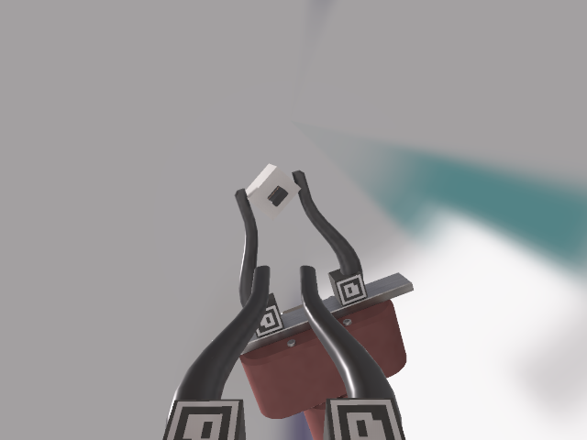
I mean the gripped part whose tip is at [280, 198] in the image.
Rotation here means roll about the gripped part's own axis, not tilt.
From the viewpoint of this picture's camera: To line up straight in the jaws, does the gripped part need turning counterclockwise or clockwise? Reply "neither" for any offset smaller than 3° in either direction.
Clockwise
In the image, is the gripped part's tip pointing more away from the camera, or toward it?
Toward
